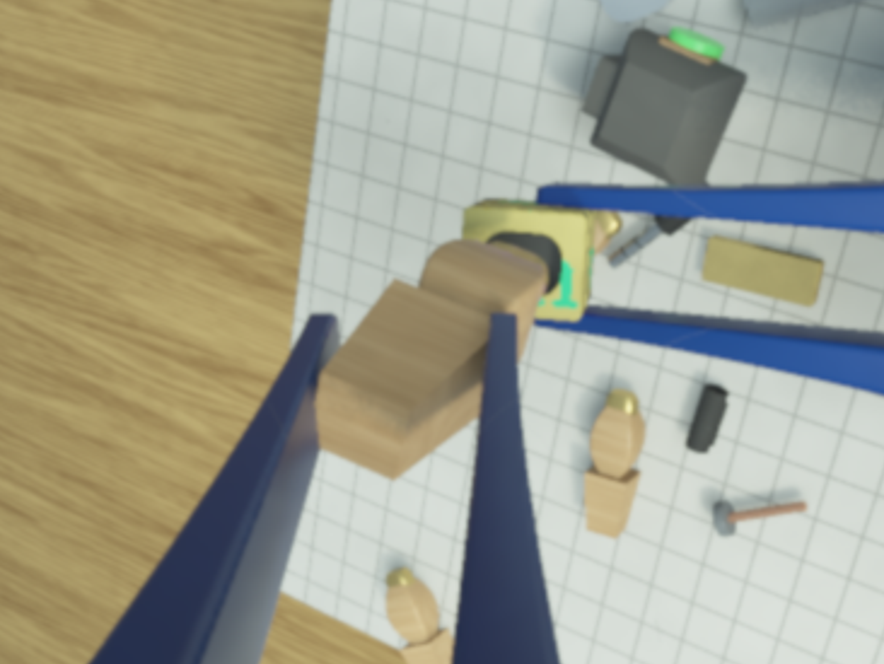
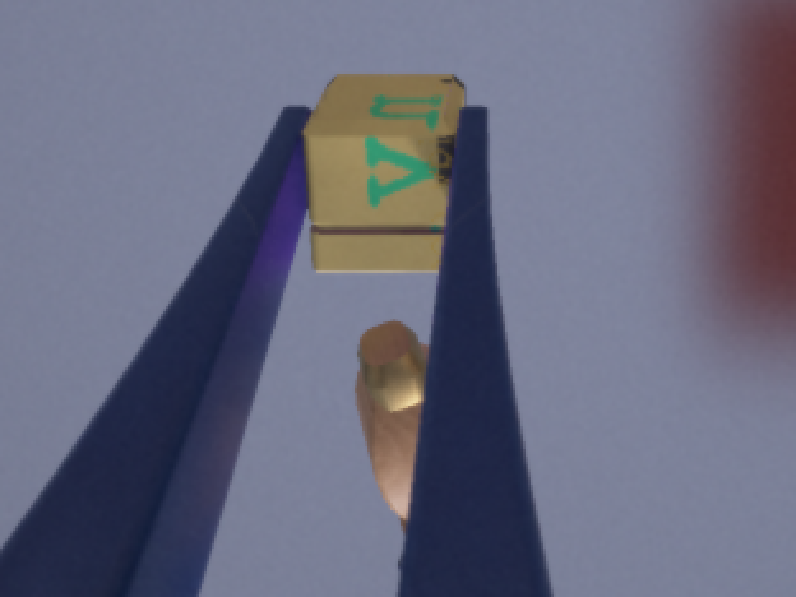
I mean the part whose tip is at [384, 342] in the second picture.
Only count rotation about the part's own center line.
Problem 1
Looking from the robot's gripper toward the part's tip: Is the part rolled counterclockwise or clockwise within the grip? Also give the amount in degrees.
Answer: Clockwise, 16°

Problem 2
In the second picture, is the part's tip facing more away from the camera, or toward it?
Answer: Toward
